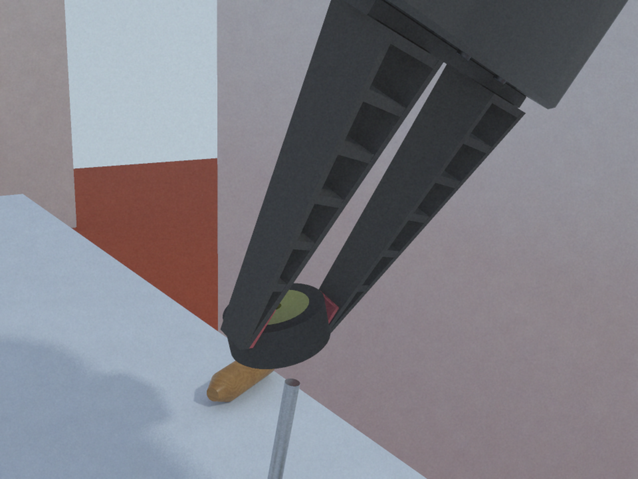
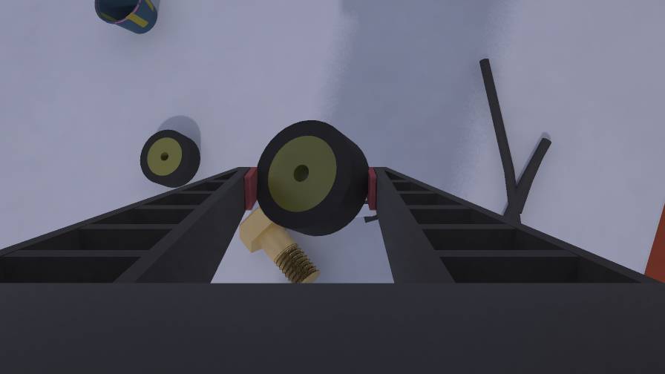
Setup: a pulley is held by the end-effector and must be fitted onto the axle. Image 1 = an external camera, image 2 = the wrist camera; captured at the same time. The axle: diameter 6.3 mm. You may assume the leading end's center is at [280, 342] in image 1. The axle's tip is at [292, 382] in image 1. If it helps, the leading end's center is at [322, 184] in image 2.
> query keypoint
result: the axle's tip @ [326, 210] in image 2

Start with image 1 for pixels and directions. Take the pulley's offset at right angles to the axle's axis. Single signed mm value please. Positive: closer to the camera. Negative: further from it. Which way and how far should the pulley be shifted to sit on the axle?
7

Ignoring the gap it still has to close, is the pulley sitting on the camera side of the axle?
No

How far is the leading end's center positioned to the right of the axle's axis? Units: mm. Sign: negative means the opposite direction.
-7

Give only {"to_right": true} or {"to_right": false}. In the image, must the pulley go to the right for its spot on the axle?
{"to_right": true}

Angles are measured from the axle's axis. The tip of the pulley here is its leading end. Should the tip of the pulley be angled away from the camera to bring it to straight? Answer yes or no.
no

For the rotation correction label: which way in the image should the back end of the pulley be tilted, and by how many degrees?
Right, 18.7°

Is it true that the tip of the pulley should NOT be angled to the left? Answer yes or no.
no
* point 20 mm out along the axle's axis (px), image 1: [300, 337]
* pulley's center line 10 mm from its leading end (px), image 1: [276, 320]
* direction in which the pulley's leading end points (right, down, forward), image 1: [0.16, 0.91, 0.38]
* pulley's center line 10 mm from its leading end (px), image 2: [309, 177]
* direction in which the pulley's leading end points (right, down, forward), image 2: [0.46, 0.25, 0.85]
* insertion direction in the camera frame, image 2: [0.22, 0.04, 0.97]
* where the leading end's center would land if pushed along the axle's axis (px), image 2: [329, 186]
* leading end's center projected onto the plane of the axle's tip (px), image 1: [275, 370]
